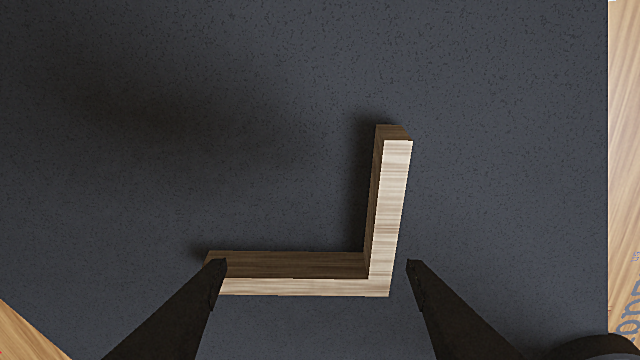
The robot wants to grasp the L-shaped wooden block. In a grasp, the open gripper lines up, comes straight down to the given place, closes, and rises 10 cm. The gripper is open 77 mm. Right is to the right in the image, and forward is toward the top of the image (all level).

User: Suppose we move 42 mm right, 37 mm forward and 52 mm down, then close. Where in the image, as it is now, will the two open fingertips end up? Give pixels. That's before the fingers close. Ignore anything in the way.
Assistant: (324, 138) and (471, 139)

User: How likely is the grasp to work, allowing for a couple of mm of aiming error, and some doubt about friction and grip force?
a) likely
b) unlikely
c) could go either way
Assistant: a
